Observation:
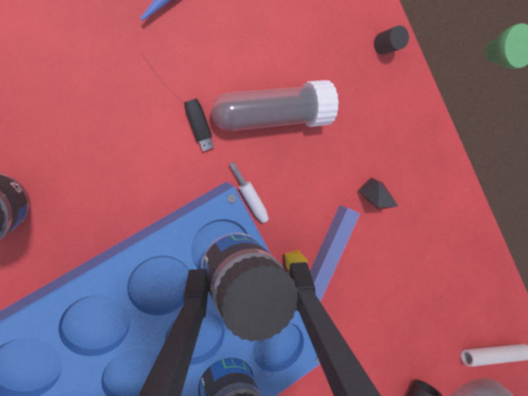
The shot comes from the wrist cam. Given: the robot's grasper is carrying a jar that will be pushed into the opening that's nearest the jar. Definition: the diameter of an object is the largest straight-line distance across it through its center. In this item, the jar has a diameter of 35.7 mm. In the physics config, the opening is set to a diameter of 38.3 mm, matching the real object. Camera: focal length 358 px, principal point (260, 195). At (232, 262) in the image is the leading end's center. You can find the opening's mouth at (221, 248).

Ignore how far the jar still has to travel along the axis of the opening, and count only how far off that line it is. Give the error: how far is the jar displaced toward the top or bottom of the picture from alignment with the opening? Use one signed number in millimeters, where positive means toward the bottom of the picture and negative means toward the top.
-1 mm
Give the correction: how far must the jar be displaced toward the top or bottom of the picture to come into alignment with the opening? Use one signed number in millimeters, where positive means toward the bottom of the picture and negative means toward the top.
+1 mm
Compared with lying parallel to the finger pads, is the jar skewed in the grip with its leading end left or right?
Left
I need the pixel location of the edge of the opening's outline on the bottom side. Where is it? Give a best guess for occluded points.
(222, 277)
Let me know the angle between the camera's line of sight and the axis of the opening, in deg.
22°
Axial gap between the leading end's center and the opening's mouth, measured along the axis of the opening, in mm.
30 mm
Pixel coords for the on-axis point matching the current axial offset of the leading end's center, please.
(232, 264)
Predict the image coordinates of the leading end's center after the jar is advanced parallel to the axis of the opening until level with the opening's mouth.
(221, 246)
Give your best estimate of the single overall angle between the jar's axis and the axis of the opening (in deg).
0°
